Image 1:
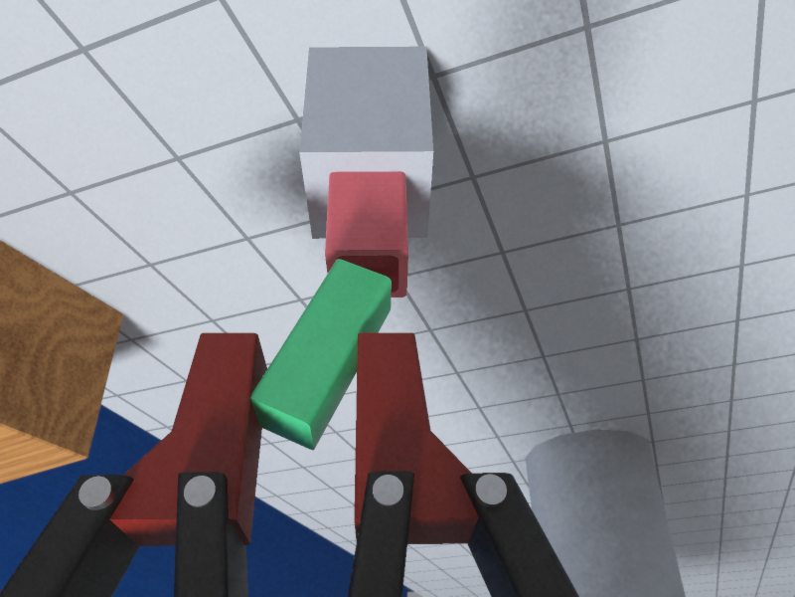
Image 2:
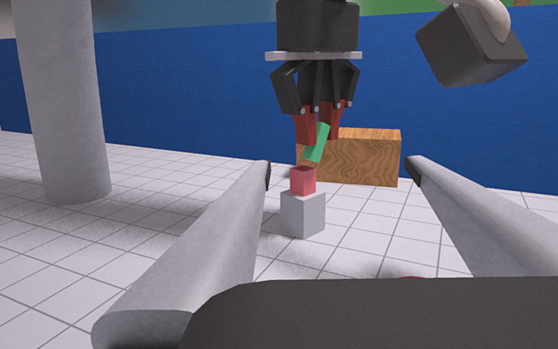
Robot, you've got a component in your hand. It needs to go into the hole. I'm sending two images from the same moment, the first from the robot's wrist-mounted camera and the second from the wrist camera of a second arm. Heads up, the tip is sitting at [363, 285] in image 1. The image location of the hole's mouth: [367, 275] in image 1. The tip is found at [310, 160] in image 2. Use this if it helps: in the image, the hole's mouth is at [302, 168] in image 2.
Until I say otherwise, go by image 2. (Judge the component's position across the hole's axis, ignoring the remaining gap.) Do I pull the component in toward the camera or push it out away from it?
Push it out away from the camera, 5.2 mm.
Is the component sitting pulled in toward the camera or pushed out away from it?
Pulled in toward the camera, 5.2 mm.
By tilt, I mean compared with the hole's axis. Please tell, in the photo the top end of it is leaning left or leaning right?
right
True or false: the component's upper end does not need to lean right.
true
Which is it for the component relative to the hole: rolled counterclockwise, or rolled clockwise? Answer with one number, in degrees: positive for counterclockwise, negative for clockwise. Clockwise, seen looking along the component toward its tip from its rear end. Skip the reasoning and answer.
-1
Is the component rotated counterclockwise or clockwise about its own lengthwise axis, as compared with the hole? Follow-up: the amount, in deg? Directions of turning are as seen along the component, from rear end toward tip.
clockwise, 1°
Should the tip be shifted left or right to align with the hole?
left
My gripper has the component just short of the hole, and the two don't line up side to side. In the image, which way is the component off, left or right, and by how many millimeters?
Right, 6.3 mm
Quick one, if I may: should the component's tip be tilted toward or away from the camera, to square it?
Away
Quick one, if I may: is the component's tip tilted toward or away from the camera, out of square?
Toward
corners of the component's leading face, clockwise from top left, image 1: [335, 257], [391, 278], [390, 312], [338, 292]
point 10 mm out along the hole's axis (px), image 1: [367, 314]
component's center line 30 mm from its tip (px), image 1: [287, 415]
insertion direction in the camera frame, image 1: [-0.01, -0.83, 0.56]
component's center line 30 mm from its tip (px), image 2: [321, 125]
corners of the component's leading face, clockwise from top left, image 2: [301, 157], [311, 159], [319, 163], [309, 160]
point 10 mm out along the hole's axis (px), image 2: [302, 156]
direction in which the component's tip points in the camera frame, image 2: [-0.30, 0.96, -0.01]
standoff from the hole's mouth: 8.6 mm
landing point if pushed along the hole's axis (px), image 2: [310, 170]
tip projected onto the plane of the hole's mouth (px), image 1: [364, 250]
